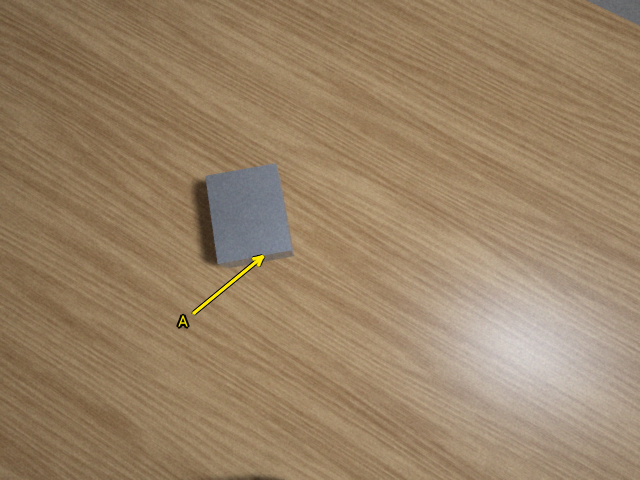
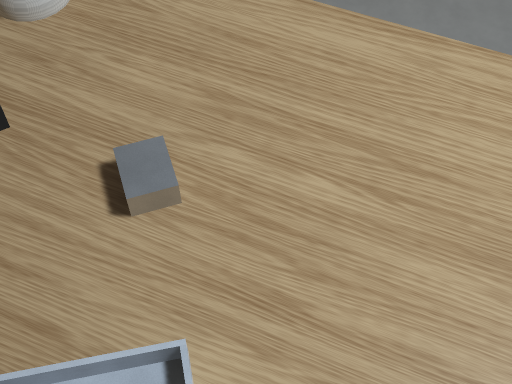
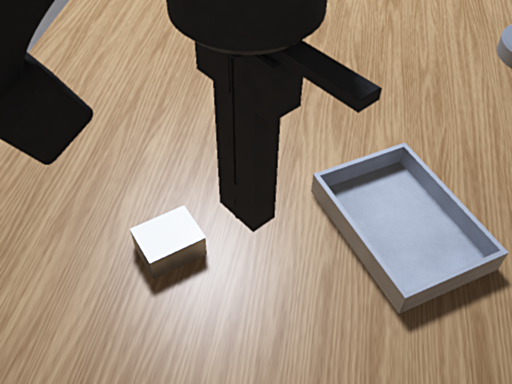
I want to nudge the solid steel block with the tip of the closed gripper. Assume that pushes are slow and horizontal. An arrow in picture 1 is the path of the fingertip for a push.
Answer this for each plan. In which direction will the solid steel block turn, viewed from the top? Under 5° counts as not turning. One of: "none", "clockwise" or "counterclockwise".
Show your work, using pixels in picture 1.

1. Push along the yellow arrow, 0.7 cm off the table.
Center of mass: (251, 217)
Path: (193, 313) to (262, 256)
Looking along the push, its line passes 1.9 cm right of the center of mass.
Pushing on the right turns it counterclockwise.
Answer: counterclockwise
